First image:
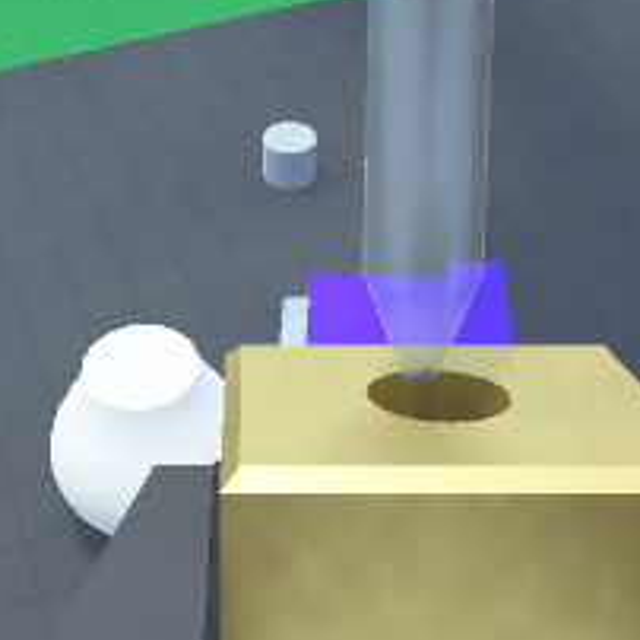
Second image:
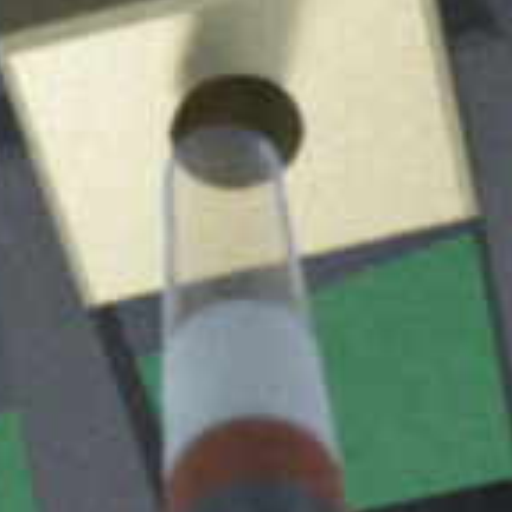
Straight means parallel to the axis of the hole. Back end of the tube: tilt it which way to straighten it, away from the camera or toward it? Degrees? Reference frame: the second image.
Away from the camera, 10°

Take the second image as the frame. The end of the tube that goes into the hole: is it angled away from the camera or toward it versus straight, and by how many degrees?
Away from the camera, 10°

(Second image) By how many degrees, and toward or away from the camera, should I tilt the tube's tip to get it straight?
10 degrees, toward the camera.

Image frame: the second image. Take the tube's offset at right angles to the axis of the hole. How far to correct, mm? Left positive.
-2 mm

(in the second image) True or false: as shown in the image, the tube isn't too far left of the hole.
False
